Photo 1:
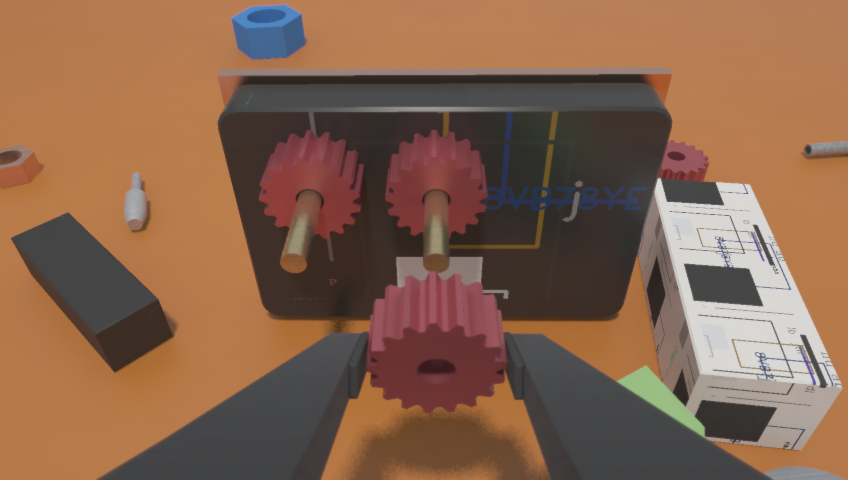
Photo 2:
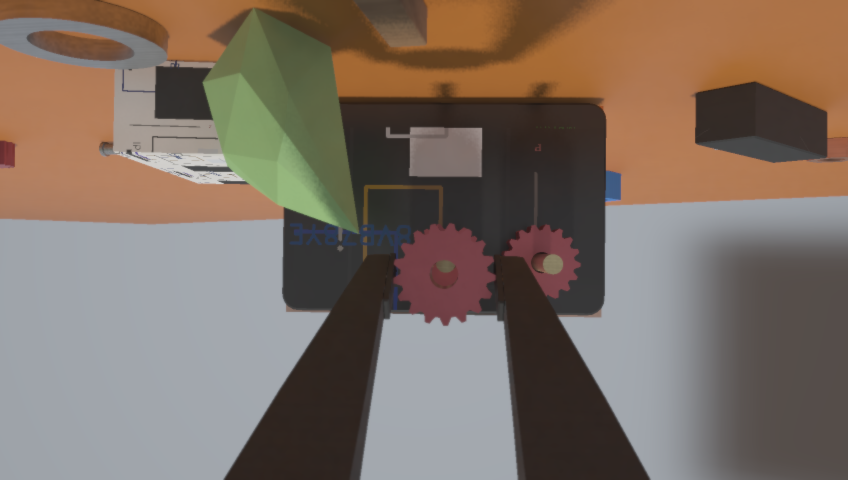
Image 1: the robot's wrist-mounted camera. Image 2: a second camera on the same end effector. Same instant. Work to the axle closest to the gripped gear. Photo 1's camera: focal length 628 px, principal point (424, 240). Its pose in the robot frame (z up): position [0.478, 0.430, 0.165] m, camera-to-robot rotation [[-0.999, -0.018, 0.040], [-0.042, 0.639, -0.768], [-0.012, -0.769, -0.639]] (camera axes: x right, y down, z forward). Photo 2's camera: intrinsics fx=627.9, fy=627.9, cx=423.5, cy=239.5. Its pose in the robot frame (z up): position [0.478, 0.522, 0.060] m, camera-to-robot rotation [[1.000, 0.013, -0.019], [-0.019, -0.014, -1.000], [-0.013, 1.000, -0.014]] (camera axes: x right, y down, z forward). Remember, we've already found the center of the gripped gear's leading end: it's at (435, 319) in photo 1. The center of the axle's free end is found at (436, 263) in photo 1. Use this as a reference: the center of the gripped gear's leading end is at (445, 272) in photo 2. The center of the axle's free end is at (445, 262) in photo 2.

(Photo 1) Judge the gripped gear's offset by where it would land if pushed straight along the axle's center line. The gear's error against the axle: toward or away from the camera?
Toward

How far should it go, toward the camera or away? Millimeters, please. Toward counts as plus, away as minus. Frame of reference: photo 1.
-2.5 mm
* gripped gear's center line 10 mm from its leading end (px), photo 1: (436, 355)
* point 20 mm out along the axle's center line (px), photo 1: (436, 325)
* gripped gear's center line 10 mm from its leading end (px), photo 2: (444, 273)
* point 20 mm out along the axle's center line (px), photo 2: (445, 264)
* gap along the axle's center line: 20.5 mm
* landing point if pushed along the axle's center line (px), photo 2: (445, 270)
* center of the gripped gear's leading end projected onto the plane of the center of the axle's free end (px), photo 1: (436, 255)

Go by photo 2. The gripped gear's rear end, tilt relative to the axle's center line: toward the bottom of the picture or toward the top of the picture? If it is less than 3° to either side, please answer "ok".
ok

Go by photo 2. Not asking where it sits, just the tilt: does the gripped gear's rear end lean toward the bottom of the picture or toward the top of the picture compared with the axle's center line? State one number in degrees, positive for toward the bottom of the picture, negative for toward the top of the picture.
0

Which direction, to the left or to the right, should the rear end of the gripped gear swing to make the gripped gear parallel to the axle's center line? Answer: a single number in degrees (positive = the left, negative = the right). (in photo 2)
-1

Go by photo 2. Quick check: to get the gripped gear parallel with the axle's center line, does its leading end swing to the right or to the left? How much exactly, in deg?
left, 1°
